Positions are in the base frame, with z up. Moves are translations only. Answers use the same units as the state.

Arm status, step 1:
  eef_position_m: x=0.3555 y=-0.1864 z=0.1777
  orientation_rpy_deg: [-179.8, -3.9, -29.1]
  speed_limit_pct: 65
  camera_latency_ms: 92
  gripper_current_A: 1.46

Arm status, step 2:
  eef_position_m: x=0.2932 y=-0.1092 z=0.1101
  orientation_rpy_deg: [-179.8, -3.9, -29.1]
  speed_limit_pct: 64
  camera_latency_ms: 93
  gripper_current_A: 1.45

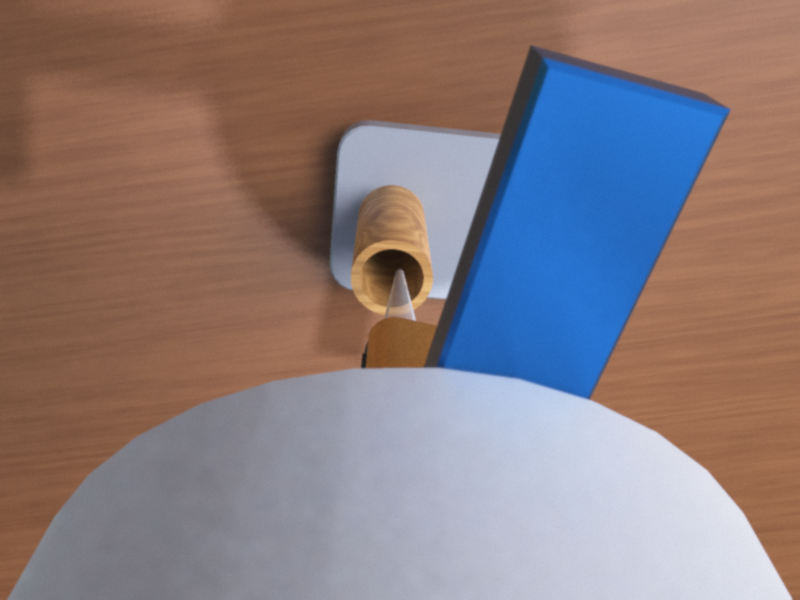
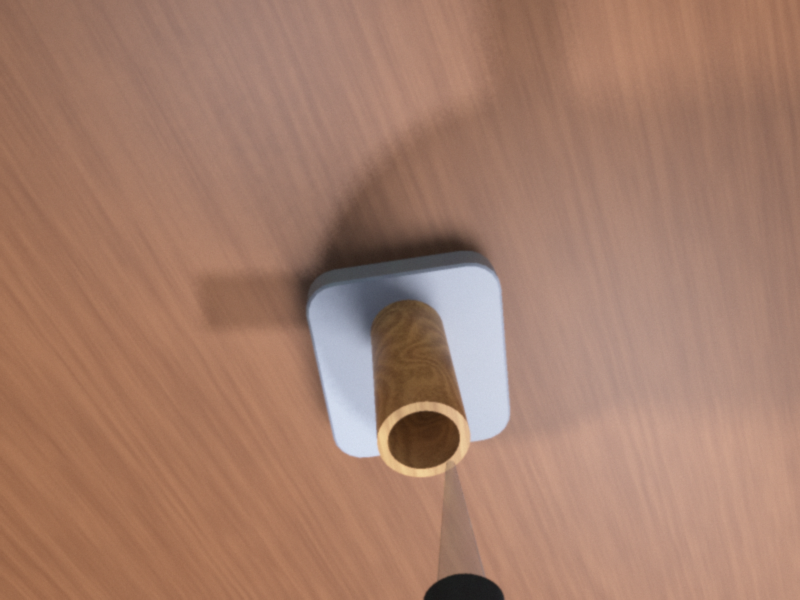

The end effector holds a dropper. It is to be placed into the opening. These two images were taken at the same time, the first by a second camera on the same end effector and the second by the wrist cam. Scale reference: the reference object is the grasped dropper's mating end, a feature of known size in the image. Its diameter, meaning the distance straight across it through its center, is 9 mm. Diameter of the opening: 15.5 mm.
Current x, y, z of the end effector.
x=0.2932 y=-0.1092 z=0.1101
